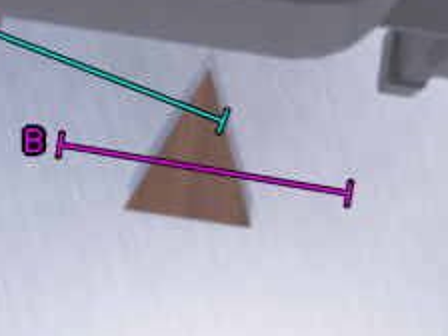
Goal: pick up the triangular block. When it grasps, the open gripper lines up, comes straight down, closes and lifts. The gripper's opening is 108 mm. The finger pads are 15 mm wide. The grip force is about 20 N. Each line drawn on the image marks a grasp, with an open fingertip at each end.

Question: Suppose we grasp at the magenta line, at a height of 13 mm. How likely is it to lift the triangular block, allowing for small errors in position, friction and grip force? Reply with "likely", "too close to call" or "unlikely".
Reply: likely
